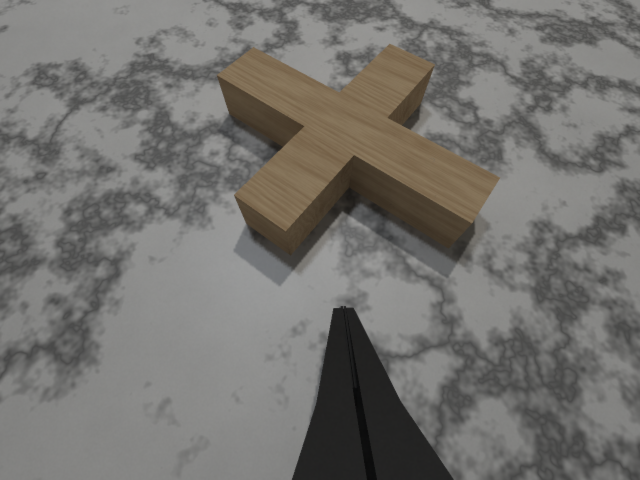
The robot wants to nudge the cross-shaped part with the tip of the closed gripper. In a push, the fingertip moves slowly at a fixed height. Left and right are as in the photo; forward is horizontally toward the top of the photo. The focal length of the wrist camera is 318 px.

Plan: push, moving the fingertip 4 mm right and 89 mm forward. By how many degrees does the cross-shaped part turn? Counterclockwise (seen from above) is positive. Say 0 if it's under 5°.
0

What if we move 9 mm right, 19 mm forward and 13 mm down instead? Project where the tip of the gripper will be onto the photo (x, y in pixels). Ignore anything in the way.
(360, 277)

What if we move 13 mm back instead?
(343, 351)
